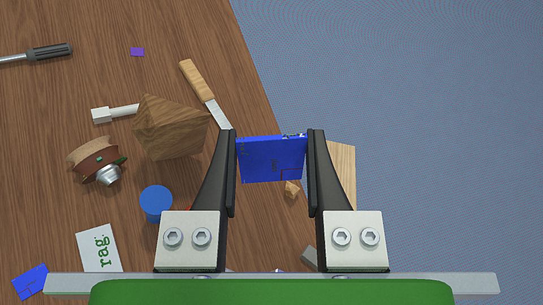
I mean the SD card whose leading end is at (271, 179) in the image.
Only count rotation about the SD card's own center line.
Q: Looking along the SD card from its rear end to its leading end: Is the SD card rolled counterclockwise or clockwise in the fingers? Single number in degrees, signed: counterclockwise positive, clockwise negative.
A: 4.7
